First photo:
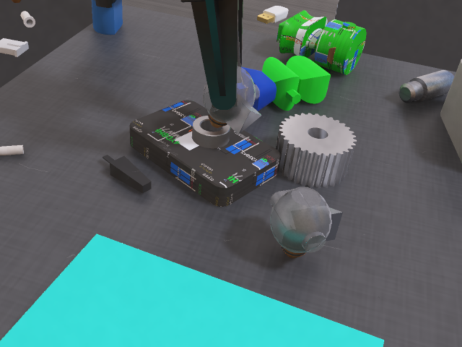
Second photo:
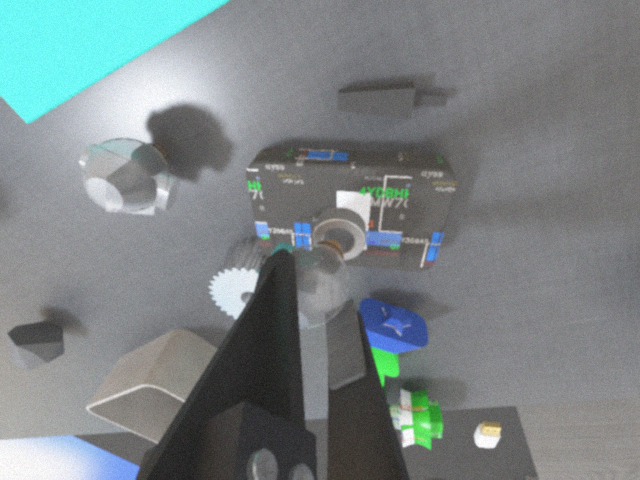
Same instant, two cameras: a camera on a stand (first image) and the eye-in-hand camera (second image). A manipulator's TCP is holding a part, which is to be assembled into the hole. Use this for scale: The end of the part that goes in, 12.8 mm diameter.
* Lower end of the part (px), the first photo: (215, 124)
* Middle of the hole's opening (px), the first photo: (211, 125)
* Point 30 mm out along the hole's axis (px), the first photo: (215, 78)
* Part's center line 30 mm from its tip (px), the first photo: (233, 84)
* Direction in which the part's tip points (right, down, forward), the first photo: [-0.35, 0.66, 0.67]
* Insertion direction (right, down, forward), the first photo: [-0.10, 0.79, 0.60]
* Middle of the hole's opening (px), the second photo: (338, 241)
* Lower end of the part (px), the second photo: (333, 245)
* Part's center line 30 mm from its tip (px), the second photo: (300, 300)
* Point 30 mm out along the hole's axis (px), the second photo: (329, 296)
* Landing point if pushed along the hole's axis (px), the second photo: (334, 243)
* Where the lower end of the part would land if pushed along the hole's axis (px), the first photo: (215, 125)
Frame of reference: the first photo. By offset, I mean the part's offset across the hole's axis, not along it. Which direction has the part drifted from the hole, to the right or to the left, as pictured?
It has drifted to the right.
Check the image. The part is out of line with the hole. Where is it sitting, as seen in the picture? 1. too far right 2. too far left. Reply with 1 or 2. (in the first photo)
1
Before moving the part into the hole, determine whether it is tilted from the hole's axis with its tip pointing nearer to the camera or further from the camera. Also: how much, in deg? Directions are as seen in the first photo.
Further, 8°
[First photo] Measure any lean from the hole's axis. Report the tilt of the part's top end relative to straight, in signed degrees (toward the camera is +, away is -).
+8°
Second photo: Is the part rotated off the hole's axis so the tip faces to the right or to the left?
Right
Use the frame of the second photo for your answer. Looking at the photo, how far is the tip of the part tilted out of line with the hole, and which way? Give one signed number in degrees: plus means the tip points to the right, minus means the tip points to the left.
16°
